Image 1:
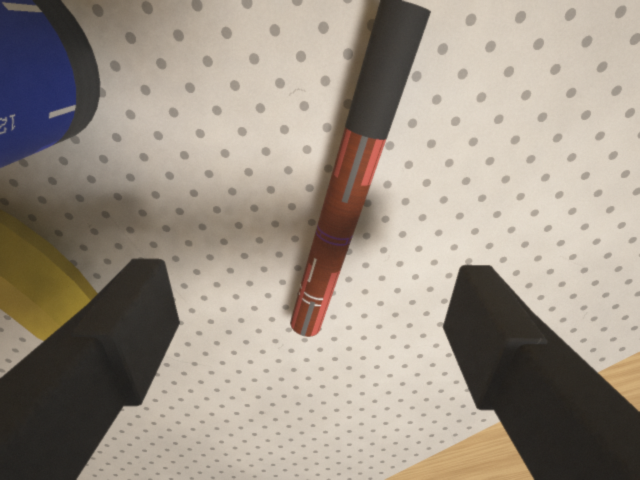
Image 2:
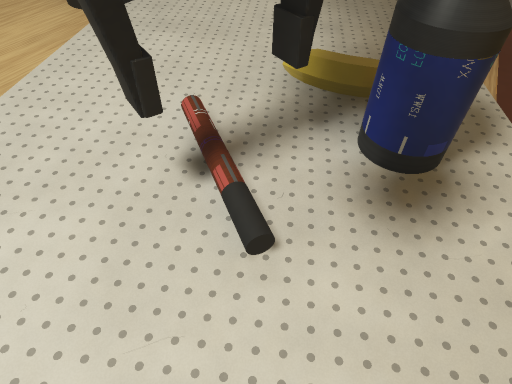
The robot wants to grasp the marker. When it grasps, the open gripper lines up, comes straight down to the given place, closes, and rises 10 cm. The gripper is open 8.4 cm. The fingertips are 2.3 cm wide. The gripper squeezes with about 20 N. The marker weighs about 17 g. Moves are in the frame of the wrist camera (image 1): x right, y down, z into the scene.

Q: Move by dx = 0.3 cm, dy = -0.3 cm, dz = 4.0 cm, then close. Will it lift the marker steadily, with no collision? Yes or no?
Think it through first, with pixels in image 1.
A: Open fingertips: (222, 272) and (422, 275)
Their height above the table: 2.1 cm
Way in: clear.
Between the pads: nothing. They close 0.4 cm short of it.
Answer: No

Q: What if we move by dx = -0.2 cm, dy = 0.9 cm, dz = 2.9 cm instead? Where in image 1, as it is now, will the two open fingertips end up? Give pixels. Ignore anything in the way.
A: (200, 306) and (416, 309)

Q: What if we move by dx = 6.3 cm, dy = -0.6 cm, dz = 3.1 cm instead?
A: (367, 265) and (579, 269)

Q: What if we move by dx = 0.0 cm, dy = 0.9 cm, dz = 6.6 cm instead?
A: (230, 291) and (400, 294)

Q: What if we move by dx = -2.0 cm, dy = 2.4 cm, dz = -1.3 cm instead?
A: (77, 393) and (393, 397)
